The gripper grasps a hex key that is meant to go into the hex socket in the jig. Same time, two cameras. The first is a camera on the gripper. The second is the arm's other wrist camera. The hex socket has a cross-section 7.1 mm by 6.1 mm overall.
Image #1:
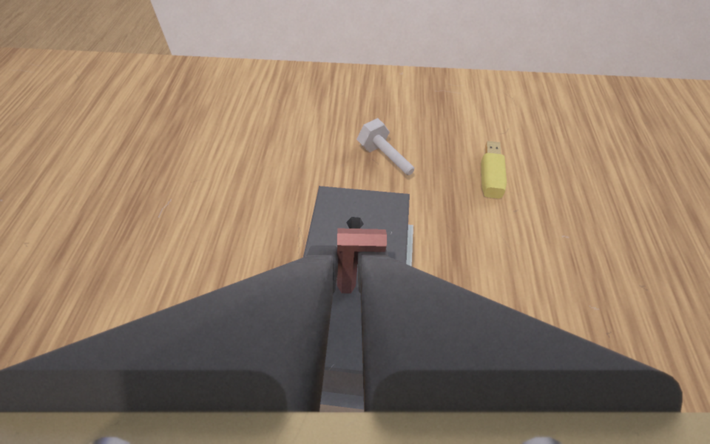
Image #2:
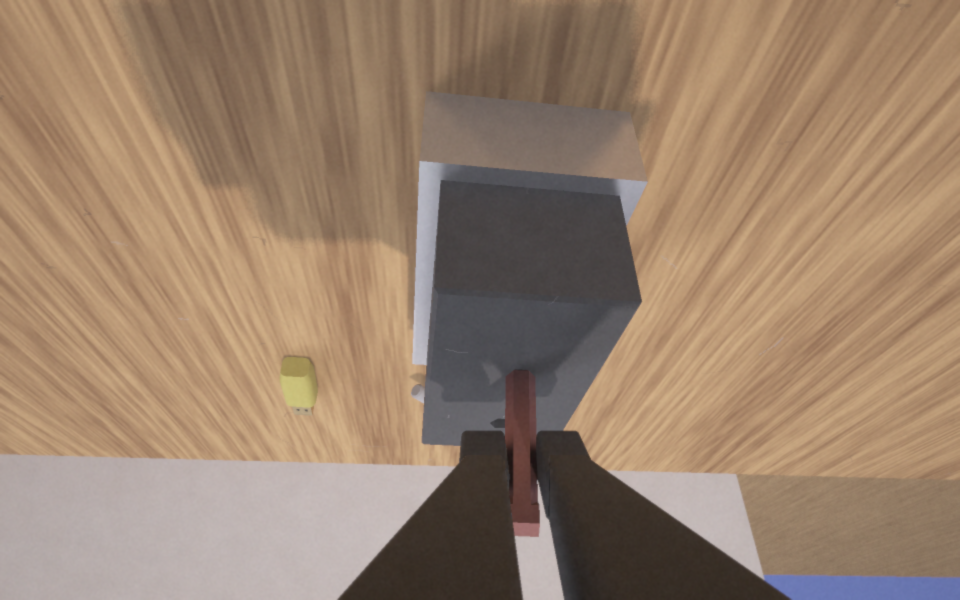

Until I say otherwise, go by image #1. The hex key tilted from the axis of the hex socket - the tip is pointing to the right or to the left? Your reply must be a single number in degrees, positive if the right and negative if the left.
-2

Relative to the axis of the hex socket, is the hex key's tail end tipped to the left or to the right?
right
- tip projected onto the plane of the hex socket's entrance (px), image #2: x=520, y=374
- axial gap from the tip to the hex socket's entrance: 0.3 mm
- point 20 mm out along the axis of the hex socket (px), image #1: x=354, y=190
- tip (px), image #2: x=520, y=375
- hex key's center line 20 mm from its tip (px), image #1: x=347, y=258

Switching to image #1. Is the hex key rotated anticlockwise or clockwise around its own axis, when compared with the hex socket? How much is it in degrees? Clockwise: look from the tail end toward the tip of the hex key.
7 degrees anticlockwise

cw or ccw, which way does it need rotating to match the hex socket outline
cw
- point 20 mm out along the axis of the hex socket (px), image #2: x=504, y=500

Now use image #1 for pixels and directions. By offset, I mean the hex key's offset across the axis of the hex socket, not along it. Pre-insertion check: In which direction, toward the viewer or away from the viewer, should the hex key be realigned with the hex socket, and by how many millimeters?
Away from the viewer, 27.8 mm
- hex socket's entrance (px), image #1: x=354, y=223
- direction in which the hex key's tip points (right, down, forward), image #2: [0.04, -0.80, 0.60]
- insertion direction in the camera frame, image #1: [0.00, 0.59, 0.81]
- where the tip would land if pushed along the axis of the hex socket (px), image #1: x=346, y=286
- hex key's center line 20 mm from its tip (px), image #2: x=520, y=462
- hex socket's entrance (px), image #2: x=502, y=423
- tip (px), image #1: x=346, y=286
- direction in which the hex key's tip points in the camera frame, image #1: [-0.04, 0.57, 0.82]
